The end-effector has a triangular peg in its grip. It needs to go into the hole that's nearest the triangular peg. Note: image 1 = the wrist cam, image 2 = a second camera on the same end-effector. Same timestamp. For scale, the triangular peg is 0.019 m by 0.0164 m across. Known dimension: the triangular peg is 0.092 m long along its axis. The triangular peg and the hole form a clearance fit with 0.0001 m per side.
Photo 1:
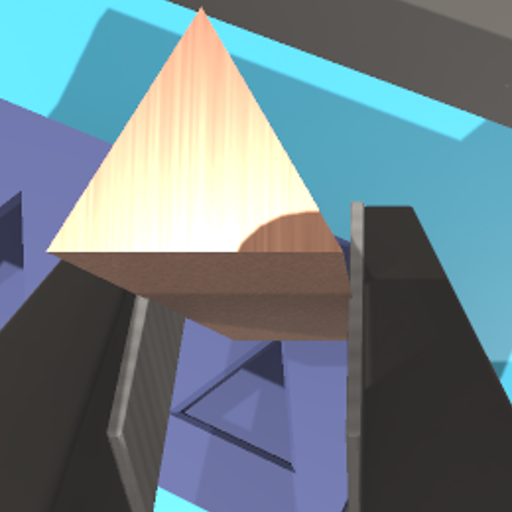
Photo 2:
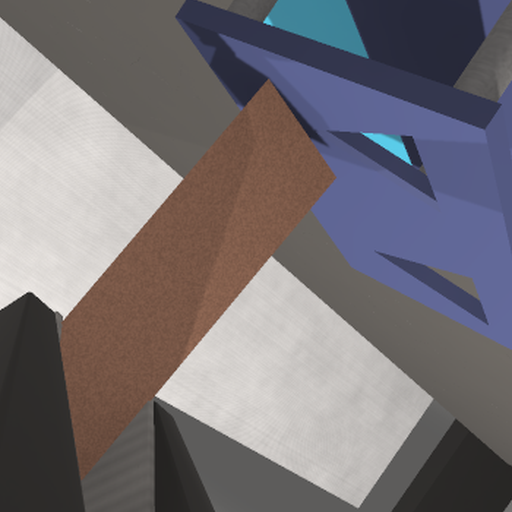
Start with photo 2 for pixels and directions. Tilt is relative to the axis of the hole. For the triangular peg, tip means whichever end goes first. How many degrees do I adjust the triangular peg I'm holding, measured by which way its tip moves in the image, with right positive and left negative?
-6°

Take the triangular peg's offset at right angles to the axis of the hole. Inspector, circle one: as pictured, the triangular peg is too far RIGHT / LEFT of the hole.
Left

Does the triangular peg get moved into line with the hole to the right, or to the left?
right

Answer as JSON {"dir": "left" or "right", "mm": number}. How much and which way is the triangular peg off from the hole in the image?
{"dir": "left", "mm": 15}

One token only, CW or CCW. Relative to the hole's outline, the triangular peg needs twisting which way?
CW

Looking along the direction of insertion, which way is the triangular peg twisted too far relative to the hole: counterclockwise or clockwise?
counterclockwise

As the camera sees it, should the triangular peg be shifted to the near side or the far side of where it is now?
the near side

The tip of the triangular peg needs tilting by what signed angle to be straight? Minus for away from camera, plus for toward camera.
+7°
